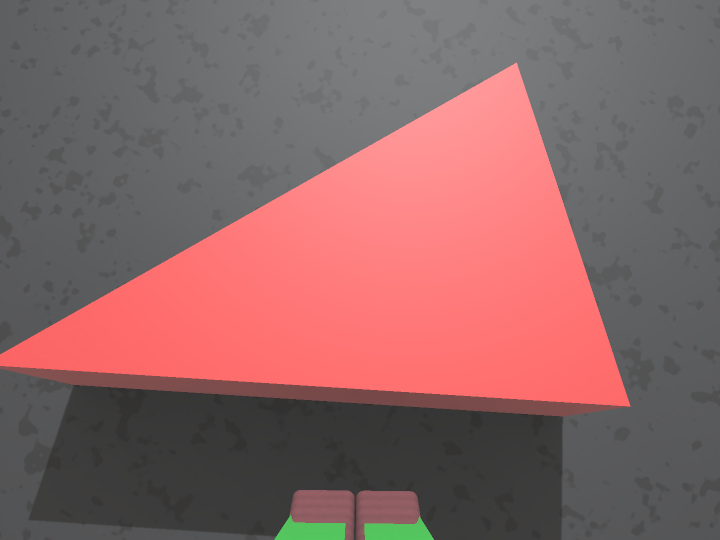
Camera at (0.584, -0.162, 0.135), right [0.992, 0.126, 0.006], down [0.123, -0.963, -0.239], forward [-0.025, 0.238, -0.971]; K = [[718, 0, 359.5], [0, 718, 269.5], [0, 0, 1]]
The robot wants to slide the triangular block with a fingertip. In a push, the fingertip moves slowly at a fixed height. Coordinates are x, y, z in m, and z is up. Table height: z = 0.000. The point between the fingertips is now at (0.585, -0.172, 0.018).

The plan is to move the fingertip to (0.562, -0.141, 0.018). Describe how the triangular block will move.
It slides, and turns clockwise by about 30° (seen from above).
